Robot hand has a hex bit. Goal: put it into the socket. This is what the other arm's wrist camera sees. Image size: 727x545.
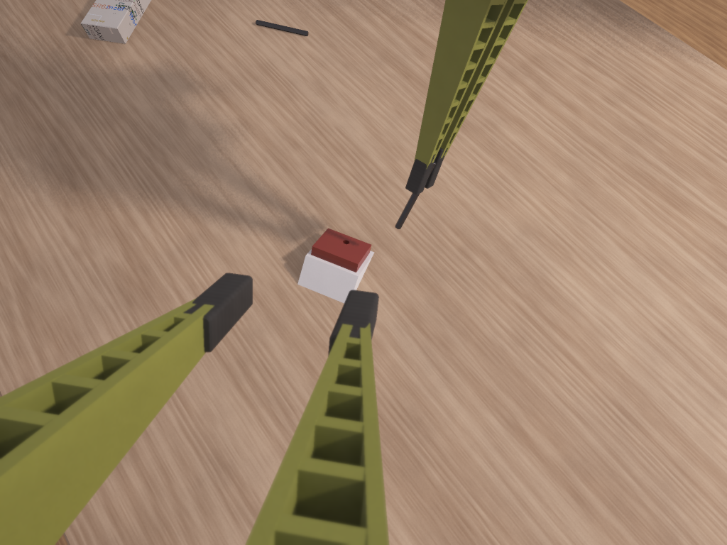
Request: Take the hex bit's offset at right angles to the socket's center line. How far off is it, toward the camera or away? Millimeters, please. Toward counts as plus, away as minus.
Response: +7 mm
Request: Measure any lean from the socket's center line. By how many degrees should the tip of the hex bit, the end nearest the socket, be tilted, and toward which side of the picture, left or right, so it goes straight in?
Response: 10.9° to the right
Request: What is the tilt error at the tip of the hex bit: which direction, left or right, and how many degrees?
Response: Left, 10.9°
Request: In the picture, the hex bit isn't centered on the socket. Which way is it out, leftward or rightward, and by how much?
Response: Rightward, 32 mm
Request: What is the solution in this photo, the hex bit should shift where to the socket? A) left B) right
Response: A
